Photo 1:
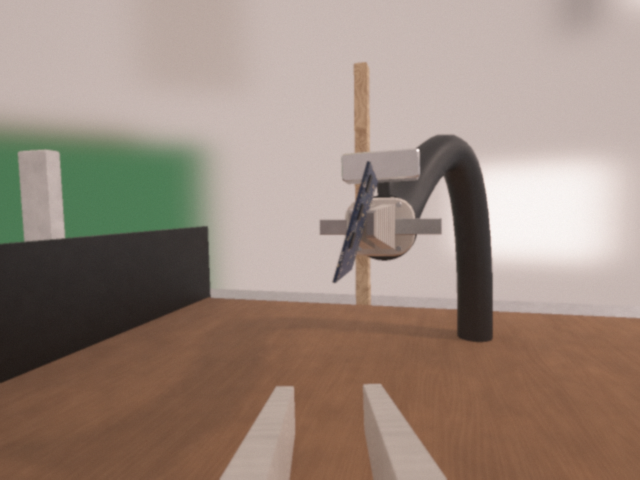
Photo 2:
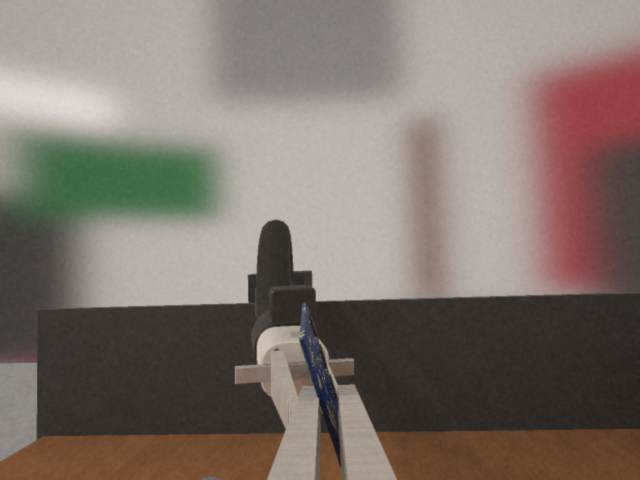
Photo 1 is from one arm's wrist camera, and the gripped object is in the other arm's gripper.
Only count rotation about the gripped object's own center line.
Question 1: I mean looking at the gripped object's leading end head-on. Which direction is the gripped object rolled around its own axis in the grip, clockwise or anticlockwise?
clockwise

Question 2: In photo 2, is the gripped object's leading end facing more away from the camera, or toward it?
away
